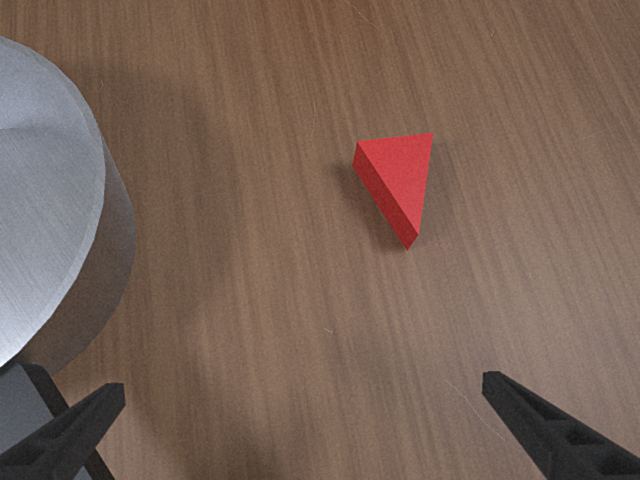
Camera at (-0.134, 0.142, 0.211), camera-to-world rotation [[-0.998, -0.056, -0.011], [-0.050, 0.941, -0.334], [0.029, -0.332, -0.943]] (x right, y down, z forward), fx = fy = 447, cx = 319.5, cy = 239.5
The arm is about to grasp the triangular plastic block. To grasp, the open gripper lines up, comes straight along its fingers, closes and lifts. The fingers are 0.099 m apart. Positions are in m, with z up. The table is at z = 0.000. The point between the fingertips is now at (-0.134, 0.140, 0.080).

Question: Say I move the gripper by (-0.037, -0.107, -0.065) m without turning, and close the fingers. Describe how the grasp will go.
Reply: It's held firmly, and lifts cleanly.

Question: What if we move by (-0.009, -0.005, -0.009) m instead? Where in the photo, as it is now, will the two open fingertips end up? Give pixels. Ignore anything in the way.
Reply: (170, 378) and (498, 368)

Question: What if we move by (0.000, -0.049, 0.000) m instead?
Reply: (155, 228) and (470, 222)
